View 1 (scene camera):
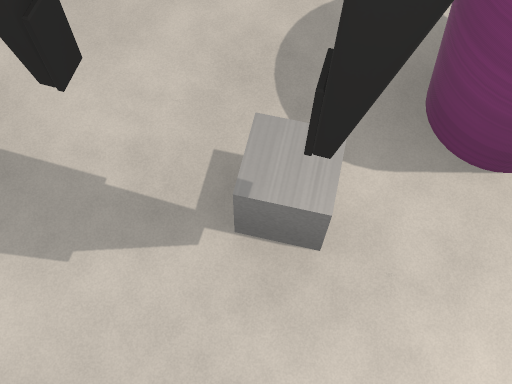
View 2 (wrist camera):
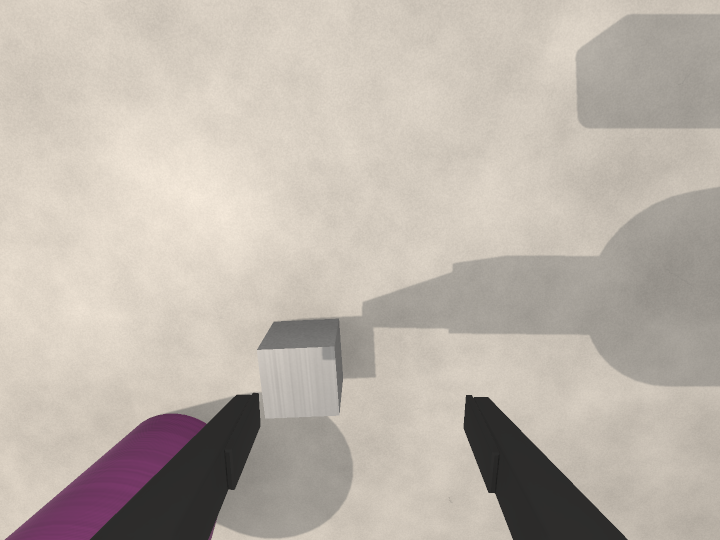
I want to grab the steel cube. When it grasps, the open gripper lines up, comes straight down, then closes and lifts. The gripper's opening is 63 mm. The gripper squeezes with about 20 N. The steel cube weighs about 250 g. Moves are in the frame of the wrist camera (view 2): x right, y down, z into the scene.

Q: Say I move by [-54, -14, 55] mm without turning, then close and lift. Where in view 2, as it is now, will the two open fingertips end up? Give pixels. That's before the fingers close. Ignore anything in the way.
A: [170, 335] and [311, 336]

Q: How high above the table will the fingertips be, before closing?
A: 16 mm

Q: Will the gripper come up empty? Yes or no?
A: Yes

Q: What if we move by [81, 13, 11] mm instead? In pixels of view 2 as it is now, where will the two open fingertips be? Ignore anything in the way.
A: [510, 438] and [699, 440]

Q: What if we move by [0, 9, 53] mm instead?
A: [289, 387] and [433, 388]
